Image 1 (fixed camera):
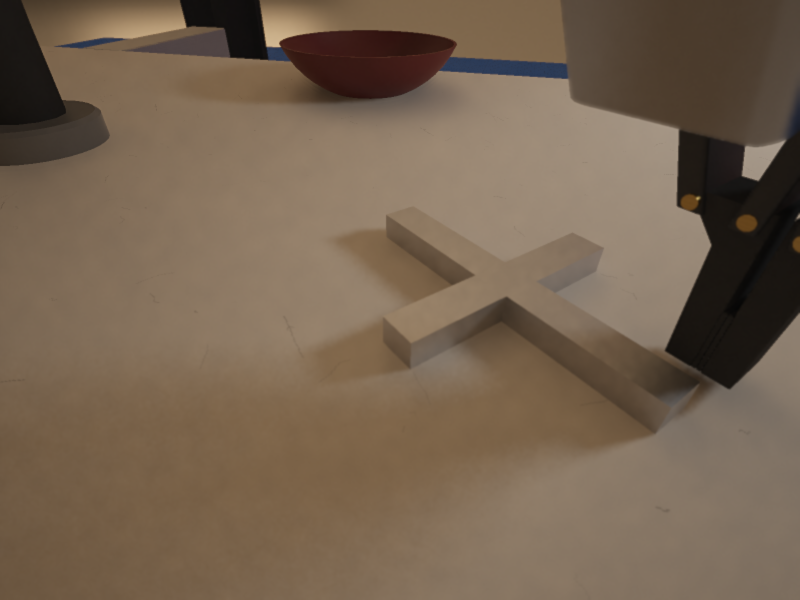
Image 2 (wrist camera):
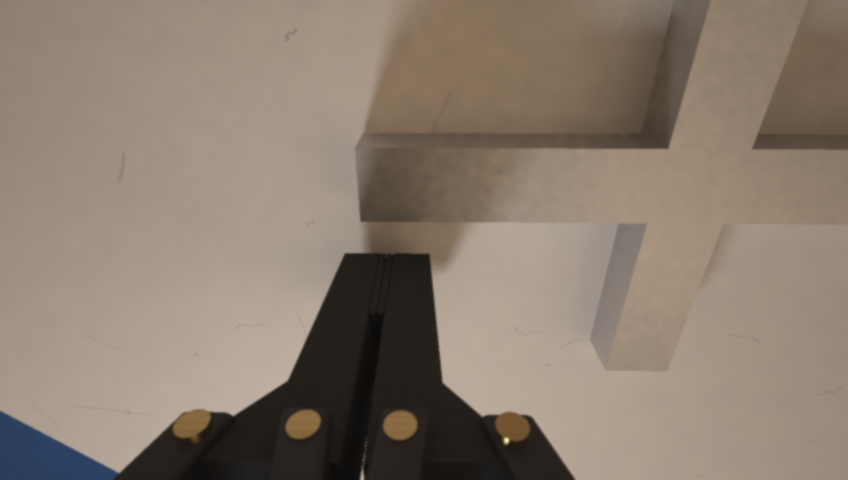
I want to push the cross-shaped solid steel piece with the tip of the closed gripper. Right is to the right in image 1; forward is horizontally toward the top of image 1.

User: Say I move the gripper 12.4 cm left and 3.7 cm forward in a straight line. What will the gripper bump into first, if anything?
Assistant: The cross-shaped solid steel piece
